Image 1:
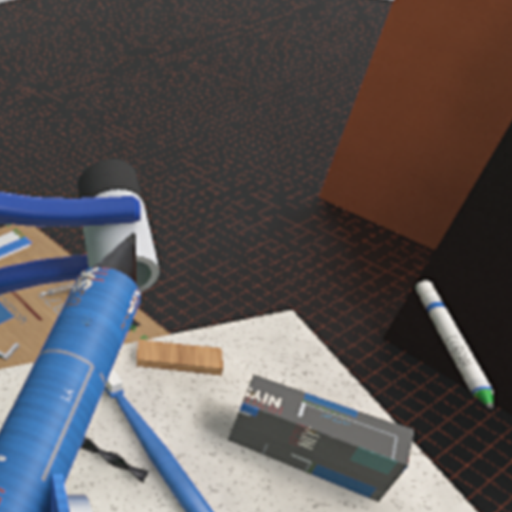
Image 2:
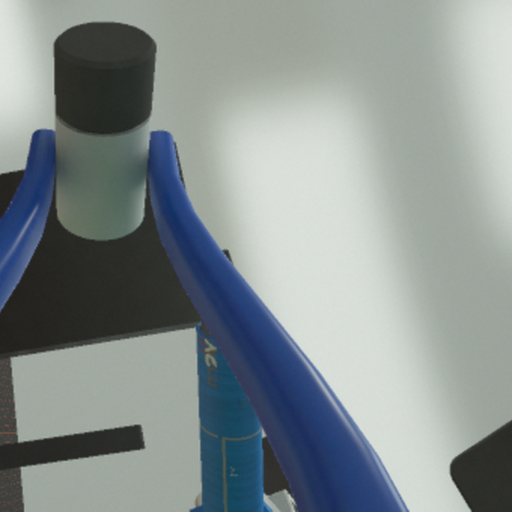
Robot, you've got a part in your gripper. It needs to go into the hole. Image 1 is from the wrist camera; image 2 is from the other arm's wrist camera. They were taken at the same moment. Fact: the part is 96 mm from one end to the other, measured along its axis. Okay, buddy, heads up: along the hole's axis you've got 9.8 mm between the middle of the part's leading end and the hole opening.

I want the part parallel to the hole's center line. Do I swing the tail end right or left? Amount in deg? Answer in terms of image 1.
25° right

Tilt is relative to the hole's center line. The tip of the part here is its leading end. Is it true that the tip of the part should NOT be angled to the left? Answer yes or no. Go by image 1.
no

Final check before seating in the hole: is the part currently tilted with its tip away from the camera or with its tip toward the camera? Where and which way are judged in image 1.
It is tilted with its tip 10° away from the camera.

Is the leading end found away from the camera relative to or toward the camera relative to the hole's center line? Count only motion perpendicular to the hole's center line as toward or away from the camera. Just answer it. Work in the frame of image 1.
toward
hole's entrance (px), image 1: [124, 277]
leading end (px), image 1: [133, 234]
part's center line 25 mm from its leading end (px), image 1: [97, 313]
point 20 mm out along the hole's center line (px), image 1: [135, 336]
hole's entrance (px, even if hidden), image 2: [100, 210]
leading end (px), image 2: [225, 250]
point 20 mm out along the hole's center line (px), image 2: [98, 276]
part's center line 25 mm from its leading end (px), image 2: [228, 355]
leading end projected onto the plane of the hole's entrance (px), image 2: [231, 216]
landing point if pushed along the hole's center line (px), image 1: [127, 205]
